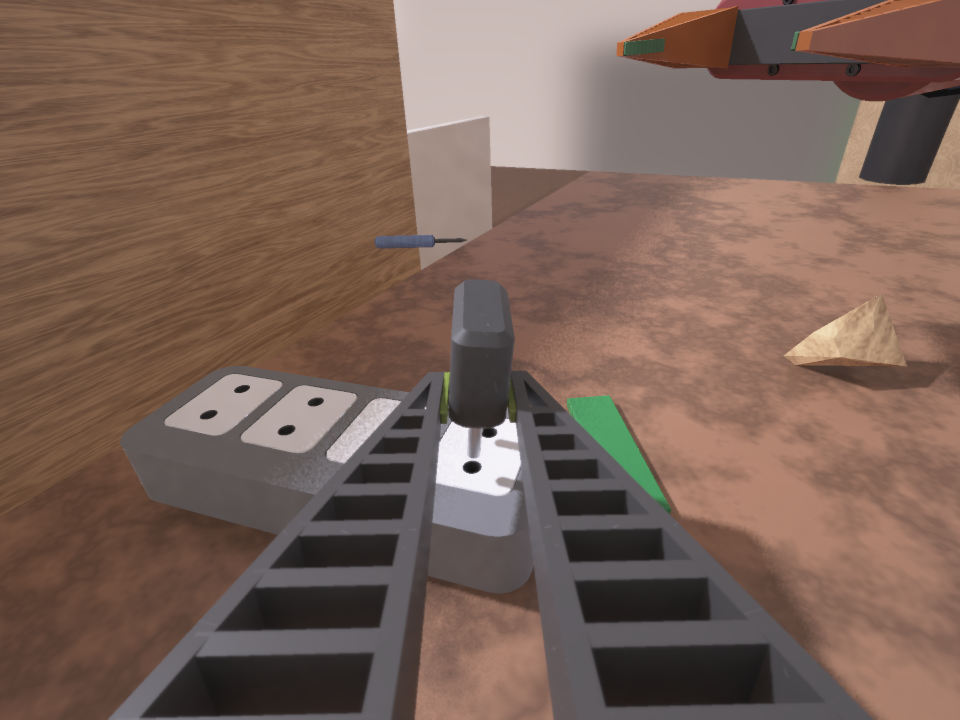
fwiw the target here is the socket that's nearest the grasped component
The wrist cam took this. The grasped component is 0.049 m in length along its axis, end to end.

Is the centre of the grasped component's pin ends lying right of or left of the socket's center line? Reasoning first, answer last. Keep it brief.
Tip at [473, 435], socket at [480, 448]
Gap along the axis ≈ 8.5 mm
Pushed straight in, it lands at [474, 455]
Its miss has a component of 6.7 px left
Scale that way ≈ 2.87 px/mm
Offset = 6.7 / 2.87 = 2.3 mm
Answer: Left
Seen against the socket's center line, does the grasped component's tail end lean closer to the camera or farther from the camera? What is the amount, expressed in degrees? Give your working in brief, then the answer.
Tip at [473, 435]
30 mm back along its center line: [478, 360]
If it were straight, that would be at [469, 359]
The difference has a component of 1.1 px closer to the camera
At about 1.66 px/mm, that's 1.1 / 1.66 = 0.7 mm
Its tail end leans asin(0.7 / 30) = 1° that way, so its tip points farther from the camera
Answer: Closer, 1 degree
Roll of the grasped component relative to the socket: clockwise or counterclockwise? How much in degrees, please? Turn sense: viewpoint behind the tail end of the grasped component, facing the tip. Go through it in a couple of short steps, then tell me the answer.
Across its tip, its midline runs from [467, 435] to [479, 435]
Matched to the socket, that would run from [467, 434] to [479, 437]
So it's rolled about 19° counterclockwise
Answer: Counterclockwise, 19 degrees
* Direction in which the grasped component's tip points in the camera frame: [-0.06, 0.85, 0.52]
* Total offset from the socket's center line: 3.8 mm
